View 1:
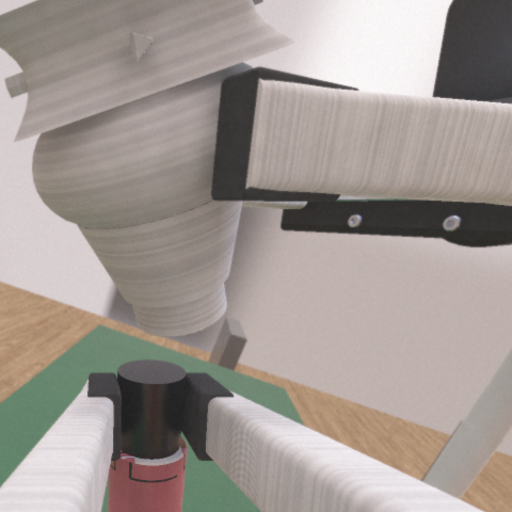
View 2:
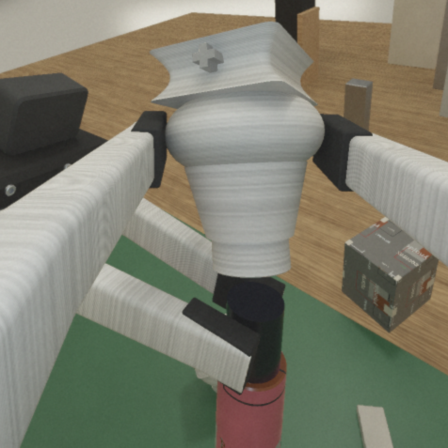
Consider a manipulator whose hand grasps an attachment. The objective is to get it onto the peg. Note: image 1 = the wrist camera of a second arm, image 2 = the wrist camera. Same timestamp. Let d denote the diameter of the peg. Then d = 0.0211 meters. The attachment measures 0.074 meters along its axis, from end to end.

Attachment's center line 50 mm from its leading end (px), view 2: (241, 121)
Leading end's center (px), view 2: (251, 267)
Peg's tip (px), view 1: (151, 370)
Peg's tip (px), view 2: (255, 300)
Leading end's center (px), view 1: (180, 312)
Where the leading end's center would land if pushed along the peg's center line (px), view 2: (248, 314)
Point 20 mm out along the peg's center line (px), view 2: (258, 251)

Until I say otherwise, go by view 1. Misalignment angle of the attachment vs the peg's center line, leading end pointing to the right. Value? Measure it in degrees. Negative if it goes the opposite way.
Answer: 14.1

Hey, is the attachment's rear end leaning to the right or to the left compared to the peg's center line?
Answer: Left
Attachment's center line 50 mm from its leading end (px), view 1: (142, 125)
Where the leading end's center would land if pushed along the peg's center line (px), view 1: (176, 370)

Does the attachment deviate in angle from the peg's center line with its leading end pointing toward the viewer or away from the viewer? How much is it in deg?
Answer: Away, 16.6°

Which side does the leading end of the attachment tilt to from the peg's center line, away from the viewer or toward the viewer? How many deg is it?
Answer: Away, 16.6°

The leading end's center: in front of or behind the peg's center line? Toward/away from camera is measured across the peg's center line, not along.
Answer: Behind

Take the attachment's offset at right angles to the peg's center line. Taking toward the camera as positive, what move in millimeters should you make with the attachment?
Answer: 1.8 mm

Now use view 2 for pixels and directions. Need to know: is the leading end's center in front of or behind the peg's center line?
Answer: In front
